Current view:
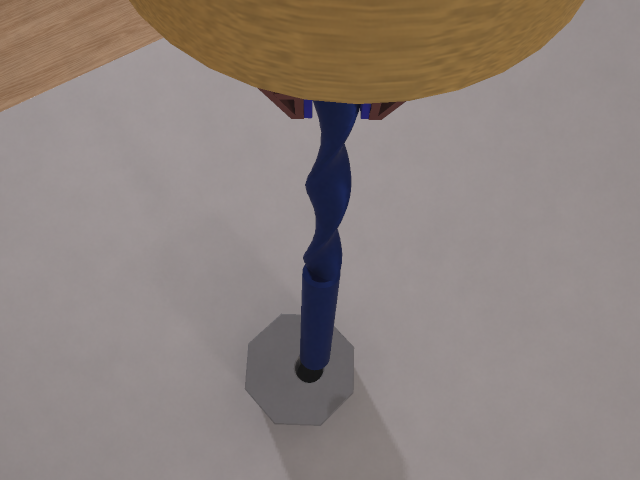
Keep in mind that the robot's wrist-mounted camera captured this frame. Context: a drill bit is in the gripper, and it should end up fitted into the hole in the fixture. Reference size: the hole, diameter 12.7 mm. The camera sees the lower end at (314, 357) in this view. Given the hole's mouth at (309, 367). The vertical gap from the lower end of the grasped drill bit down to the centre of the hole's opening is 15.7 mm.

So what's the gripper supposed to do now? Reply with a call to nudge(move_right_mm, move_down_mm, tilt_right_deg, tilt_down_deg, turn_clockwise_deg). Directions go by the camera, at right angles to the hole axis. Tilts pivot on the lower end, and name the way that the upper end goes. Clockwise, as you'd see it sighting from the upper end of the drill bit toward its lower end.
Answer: nudge(-2.3, 2.7, -2, 22, 0)
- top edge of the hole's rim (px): (309, 353)
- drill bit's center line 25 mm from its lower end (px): (317, 325)
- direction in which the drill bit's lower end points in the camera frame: [-0.05, 0.65, 0.76]
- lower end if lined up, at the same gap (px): (309, 364)
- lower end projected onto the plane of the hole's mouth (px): (314, 361)
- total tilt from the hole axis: 22°
